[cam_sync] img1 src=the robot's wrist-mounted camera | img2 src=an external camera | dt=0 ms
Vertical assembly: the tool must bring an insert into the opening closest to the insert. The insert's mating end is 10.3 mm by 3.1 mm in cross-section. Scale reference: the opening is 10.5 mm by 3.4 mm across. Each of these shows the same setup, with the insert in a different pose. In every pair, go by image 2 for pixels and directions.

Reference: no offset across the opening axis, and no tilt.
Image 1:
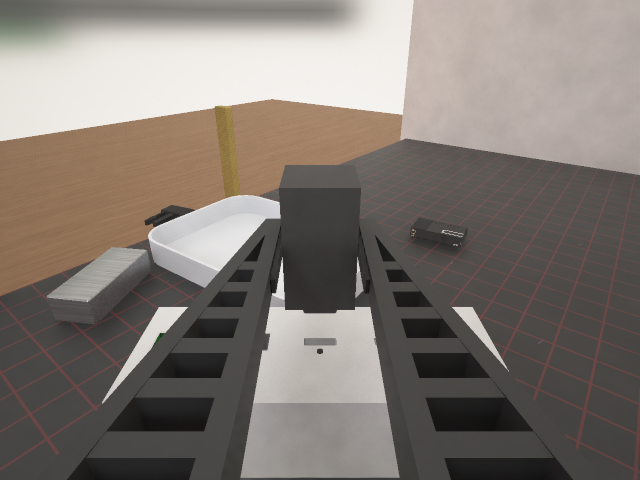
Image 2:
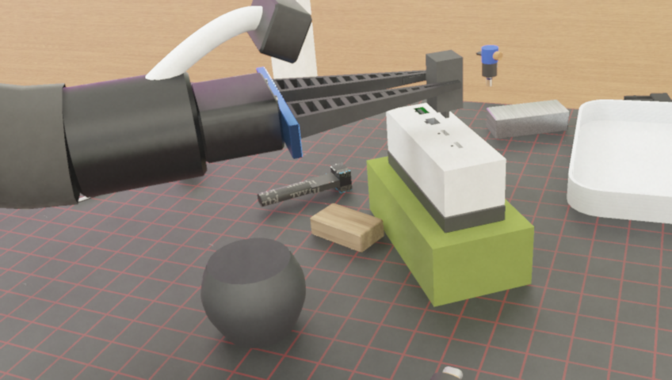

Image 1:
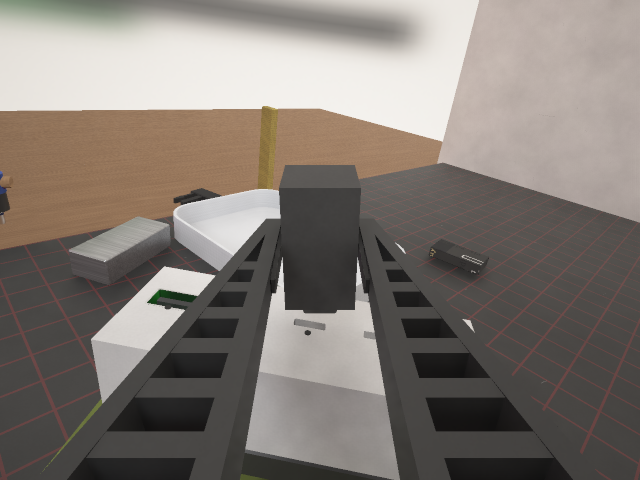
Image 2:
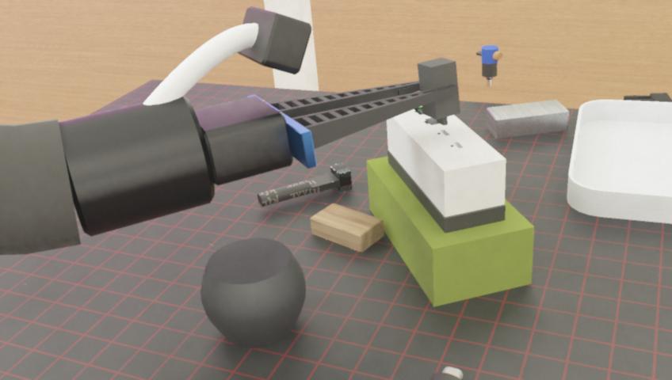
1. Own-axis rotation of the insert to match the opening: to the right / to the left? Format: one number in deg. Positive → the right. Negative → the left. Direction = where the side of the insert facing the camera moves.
-8
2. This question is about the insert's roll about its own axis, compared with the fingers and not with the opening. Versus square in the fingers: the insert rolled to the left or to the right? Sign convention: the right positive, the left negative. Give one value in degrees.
0
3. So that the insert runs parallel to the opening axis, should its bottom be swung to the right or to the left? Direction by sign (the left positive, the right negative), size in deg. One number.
+5
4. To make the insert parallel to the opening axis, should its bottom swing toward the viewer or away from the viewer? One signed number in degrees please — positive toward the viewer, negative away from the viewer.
-5
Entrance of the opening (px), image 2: [445, 132]
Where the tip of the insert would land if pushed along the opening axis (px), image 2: [442, 134]
